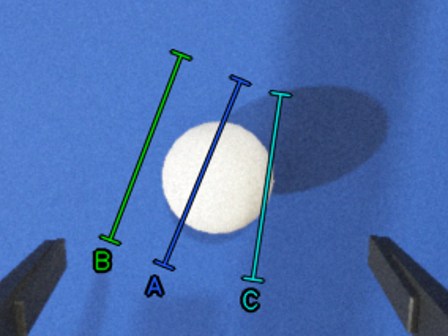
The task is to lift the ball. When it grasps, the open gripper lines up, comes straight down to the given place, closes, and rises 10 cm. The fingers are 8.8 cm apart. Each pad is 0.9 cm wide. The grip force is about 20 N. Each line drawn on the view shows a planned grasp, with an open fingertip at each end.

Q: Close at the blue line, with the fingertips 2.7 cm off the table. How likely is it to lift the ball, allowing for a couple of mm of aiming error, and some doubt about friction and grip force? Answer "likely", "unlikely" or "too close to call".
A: likely
